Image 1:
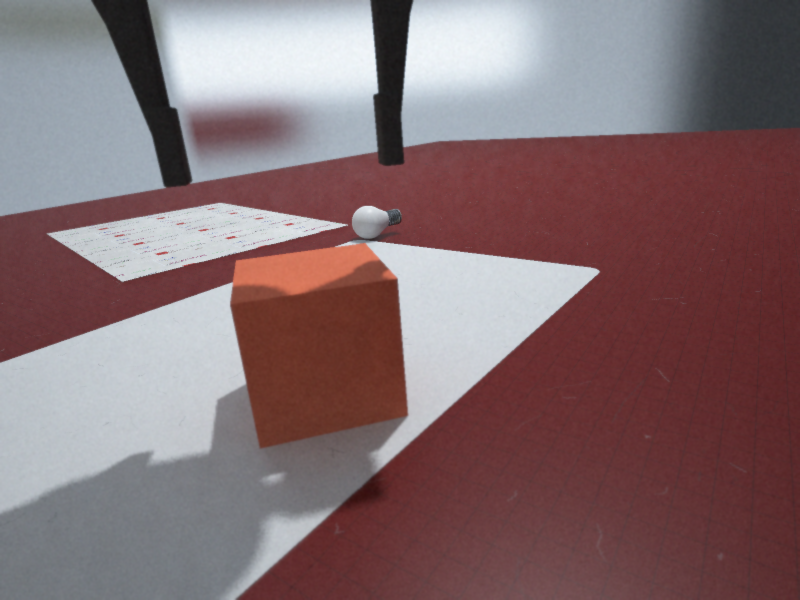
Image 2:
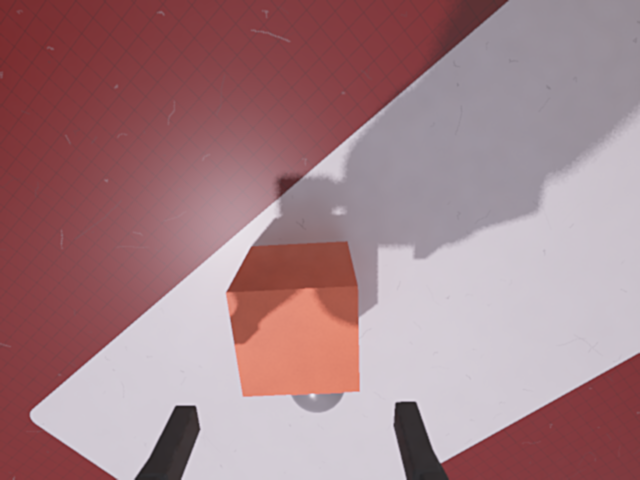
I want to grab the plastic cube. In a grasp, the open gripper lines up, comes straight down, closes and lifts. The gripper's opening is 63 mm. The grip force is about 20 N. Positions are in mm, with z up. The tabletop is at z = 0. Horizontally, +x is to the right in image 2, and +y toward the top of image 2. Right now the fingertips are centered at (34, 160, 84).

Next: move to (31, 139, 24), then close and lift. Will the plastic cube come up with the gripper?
Yes.

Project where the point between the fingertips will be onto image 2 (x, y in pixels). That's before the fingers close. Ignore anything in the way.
(299, 350)

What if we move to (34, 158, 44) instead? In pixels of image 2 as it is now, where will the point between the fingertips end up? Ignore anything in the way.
(302, 343)

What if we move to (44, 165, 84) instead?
(327, 401)

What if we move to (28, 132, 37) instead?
(290, 379)
